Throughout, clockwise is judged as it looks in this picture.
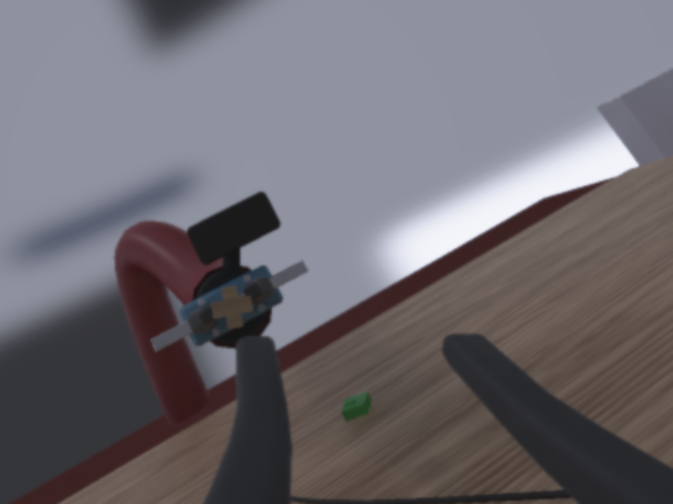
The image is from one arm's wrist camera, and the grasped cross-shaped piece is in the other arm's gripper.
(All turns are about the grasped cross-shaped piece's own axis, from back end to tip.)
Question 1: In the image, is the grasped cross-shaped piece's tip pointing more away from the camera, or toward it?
Toward
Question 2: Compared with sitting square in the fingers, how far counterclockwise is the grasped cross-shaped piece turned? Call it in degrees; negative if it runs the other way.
-16
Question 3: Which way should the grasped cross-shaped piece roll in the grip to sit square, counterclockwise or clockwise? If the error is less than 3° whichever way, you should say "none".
Counterclockwise
